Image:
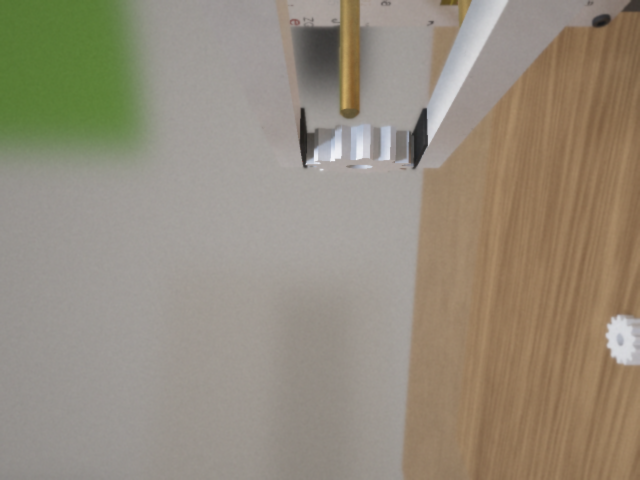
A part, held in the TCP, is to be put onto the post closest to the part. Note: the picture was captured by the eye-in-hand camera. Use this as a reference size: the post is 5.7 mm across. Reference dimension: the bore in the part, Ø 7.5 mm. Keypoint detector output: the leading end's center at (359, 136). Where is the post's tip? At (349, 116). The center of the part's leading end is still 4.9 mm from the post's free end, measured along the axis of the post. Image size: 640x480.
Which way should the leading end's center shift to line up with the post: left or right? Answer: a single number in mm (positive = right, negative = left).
-2.9
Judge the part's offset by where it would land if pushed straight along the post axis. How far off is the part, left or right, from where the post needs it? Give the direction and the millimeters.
2.9 mm right
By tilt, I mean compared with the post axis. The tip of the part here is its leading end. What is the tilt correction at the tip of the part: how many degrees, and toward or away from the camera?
10° away from the camera
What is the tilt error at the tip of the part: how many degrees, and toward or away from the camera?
10° toward the camera
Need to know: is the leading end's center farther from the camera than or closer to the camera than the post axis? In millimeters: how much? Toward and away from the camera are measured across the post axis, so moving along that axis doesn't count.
2.5 mm farther
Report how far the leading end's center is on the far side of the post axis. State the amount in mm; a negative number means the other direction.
2.5
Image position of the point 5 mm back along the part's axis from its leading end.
(359, 154)
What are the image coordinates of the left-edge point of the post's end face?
(342, 116)
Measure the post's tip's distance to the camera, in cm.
13.5 cm
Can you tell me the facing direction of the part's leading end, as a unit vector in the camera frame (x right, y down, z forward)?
[0.02, -1.00, -0.01]
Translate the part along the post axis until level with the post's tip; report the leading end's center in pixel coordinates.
(359, 119)
